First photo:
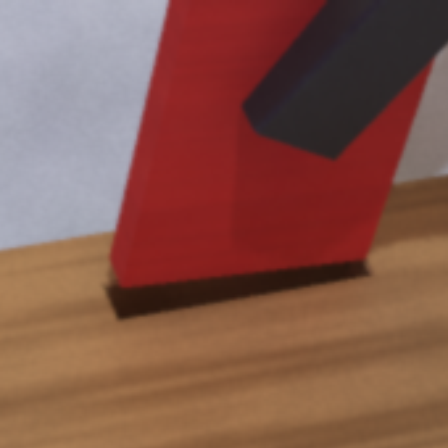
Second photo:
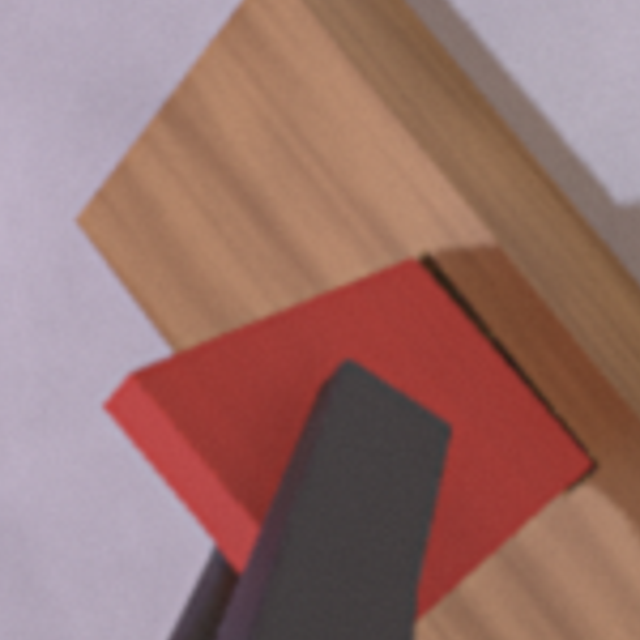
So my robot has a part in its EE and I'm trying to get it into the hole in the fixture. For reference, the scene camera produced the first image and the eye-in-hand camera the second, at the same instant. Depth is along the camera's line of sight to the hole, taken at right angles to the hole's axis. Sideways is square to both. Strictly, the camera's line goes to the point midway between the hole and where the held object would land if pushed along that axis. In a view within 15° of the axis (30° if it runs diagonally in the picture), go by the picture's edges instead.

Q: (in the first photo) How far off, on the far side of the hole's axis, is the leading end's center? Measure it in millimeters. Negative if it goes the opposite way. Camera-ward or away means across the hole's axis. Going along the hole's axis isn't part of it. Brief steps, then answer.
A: The first photo: leading end at (238, 259), hole at (238, 278)
The second photo: leading end at (490, 371), hole at (495, 372)
Let g be the gap along the axis, d the offset away from the first photo's camera, and s the offset to the right in the first photo
s ≈ -0.5 mm
In the first photo it looks 2.5 mm out along the axis: 0.7 g + 0.71 d = 2.5
In the second photo it looks 0.6 mm out along the axis: 0.57 g - 0.8 d + 0.15 s = 0.6
Solving: g = 2.6 mm, d = 1.0 mm
So: 1.0
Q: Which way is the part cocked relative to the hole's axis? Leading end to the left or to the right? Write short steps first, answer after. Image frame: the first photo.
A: Leading end at (238, 259)
30 mm back along its center line: (289, 82)
If it were straight, that would be at (272, 85)
The difference has a component of 16.4 px to the right
At about 8.27 px/mm, that's 16.4 / 8.27 = 2.0 mm
Its back end leans asin(2.0 / 30) = 4° that way, so its leading end points to the left
So: left
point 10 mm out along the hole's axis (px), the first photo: (249, 224)
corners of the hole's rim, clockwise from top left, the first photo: (104, 284), (354, 241), (371, 273), (118, 318)
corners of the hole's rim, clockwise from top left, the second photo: (426, 252), (597, 466), (566, 494), (398, 281)
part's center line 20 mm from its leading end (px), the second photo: (402, 426)
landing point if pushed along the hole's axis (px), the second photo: (500, 366)
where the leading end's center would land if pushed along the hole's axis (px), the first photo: (235, 273)
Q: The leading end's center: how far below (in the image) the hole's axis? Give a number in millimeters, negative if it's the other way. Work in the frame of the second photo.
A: -0.3
